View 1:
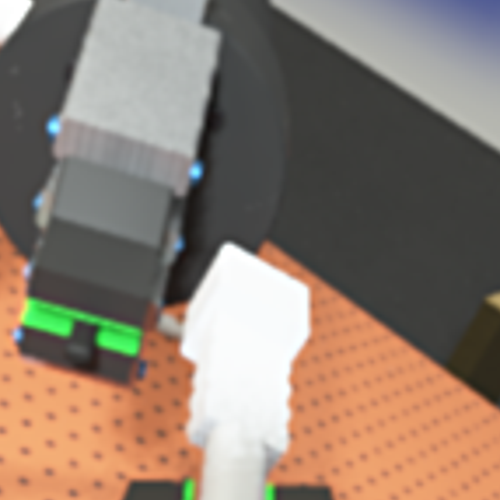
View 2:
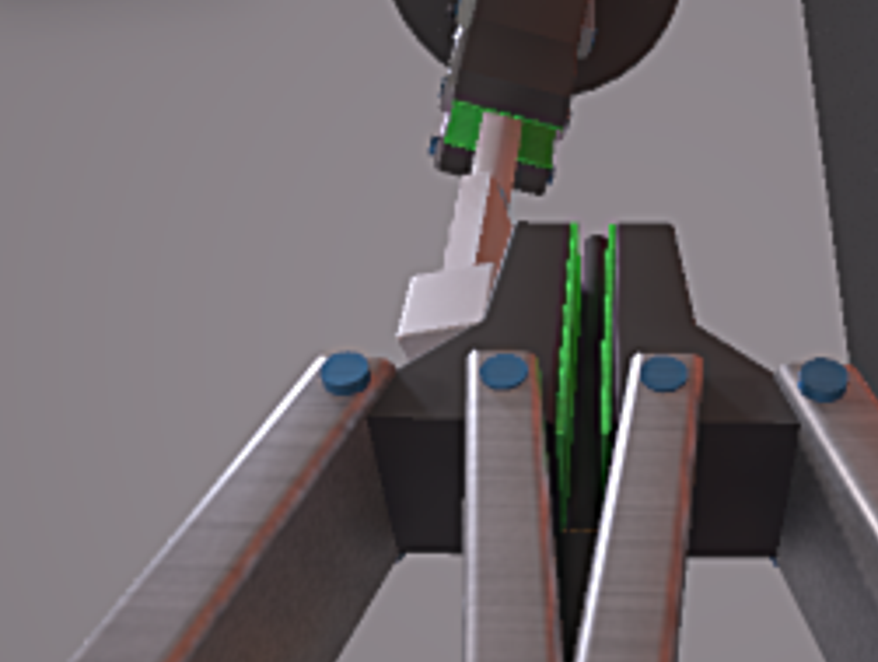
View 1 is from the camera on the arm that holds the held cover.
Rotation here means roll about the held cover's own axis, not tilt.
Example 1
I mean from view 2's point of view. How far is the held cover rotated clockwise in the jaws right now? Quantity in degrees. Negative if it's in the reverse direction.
-29
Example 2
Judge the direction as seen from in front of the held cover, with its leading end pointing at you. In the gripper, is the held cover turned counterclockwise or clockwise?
Counterclockwise
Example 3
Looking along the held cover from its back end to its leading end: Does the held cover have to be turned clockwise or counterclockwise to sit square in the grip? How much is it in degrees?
29° counterclockwise
